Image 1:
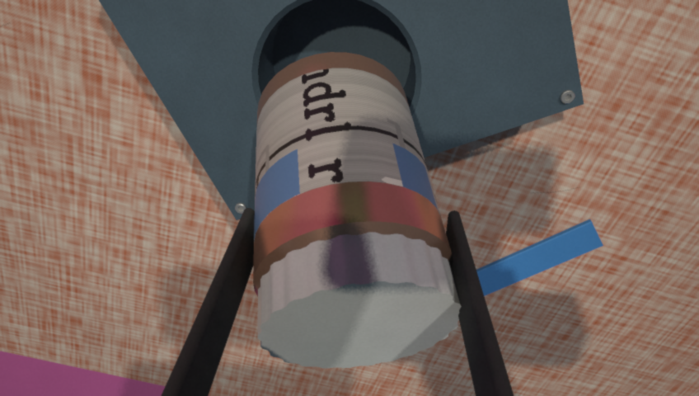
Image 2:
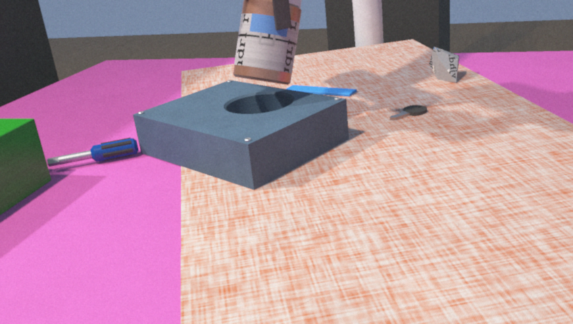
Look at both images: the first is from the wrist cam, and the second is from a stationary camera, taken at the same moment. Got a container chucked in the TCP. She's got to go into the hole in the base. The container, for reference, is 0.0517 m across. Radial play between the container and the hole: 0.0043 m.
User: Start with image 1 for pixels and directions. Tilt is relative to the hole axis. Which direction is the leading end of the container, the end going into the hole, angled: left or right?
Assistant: left

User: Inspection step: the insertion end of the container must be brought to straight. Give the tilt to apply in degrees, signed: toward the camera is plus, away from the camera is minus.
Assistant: -18°

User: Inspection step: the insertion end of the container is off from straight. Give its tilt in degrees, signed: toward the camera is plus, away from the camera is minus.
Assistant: 18°

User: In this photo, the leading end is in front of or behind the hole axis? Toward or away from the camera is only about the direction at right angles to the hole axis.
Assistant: behind

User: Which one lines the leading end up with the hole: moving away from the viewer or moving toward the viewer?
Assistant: toward
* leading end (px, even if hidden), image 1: [332, 113]
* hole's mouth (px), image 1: [336, 83]
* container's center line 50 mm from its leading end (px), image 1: [347, 230]
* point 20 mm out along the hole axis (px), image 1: [332, 101]
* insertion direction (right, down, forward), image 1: [0.04, -0.51, 0.86]
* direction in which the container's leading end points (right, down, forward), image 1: [-0.11, -0.77, 0.62]
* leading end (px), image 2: [261, 80]
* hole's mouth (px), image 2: [259, 102]
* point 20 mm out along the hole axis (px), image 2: [256, 80]
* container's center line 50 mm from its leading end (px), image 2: [269, 24]
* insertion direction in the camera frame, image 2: [0.10, 0.91, 0.39]
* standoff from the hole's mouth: 18.9 mm
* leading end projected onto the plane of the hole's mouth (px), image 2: [264, 101]
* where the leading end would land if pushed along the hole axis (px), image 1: [336, 96]
